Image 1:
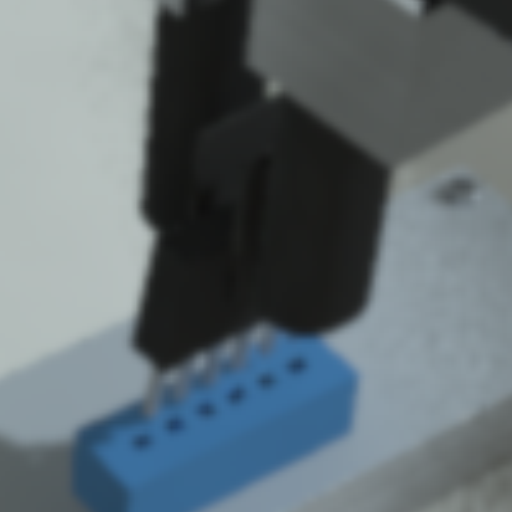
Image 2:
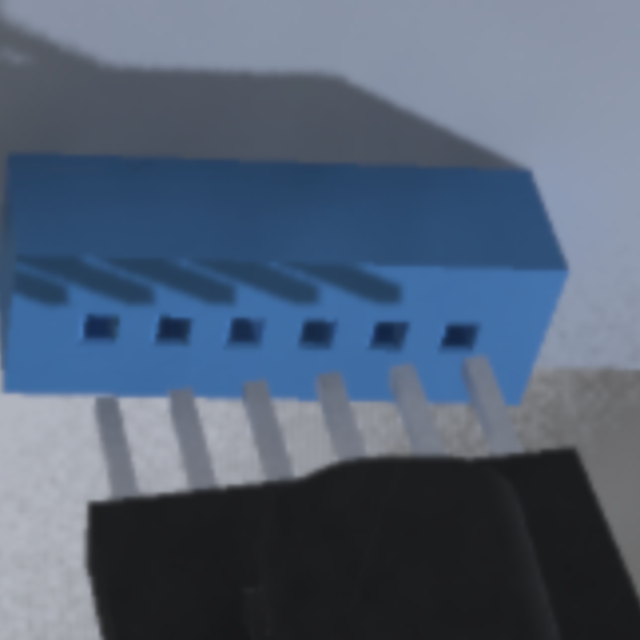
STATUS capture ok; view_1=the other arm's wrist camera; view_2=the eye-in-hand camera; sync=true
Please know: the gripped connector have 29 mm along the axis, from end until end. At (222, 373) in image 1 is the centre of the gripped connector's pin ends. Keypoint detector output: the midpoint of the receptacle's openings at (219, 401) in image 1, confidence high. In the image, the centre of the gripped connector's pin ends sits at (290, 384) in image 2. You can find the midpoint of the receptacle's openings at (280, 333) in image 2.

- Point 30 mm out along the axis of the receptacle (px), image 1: (237, 227)
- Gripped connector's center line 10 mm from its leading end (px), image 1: (237, 317)
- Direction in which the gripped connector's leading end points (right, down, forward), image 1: [-0.18, 0.68, 0.71]
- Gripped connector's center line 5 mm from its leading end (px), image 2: (307, 439)
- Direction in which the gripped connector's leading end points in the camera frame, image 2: [-0.14, -0.79, 0.60]
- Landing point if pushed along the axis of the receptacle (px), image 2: (279, 334)
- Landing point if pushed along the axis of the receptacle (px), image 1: (220, 402)

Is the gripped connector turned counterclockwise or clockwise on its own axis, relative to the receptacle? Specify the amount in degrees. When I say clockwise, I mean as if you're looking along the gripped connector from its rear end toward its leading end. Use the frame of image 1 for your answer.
Counterclockwise, 5°

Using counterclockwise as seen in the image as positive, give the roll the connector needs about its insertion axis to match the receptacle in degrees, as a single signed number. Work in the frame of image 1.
-5

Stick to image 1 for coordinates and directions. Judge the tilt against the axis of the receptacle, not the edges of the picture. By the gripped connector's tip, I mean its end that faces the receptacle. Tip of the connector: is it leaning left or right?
Left.

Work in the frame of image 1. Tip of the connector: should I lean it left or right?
Right.
